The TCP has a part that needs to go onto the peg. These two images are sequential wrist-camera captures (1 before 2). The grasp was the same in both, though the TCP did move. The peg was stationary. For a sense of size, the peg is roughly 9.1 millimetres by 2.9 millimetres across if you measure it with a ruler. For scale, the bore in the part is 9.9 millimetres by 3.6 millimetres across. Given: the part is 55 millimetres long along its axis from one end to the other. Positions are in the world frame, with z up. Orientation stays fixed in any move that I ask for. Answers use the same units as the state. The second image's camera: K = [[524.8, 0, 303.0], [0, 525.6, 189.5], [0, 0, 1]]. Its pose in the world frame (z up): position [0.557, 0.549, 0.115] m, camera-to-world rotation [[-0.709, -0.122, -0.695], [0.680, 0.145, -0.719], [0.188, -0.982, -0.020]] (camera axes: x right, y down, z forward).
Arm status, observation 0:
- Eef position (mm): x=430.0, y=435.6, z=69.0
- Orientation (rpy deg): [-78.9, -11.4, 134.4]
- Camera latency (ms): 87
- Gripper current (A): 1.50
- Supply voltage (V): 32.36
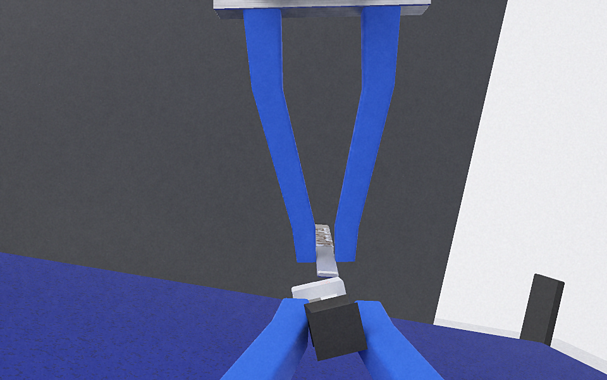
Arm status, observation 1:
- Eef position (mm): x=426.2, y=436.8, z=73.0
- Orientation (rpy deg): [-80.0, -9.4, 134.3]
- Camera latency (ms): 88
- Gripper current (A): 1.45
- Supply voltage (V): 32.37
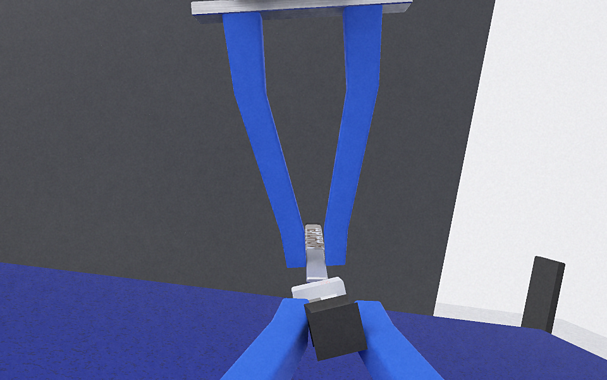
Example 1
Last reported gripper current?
1.45 A
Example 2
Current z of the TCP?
73.0 mm
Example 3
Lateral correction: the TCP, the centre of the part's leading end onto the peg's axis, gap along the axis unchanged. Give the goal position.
x=426.2, y=436.8, z=73.0
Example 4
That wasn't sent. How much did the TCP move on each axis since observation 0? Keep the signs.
x=-3.8, y=1.2, z=4.0
